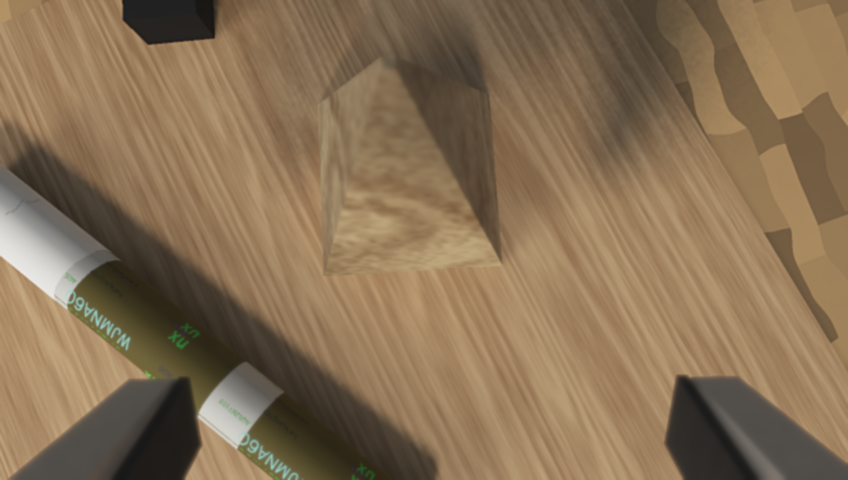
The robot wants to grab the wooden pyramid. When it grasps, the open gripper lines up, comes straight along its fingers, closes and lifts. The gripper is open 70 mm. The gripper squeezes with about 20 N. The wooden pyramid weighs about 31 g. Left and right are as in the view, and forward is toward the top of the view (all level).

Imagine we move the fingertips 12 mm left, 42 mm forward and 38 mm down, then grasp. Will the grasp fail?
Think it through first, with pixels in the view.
Open fingertips: (220, 193) and (536, 190)
Their height above the table: 22 mm
Way in: clear.
The fingers overlap it by 18 mm from their tips.
Width at the pads: 33 mm
Once gripped, the pads press on it about 15° from head-on.
Weight: about 31 g
Center of mass: (404, 164)
The pads can hold that.
Answer: No
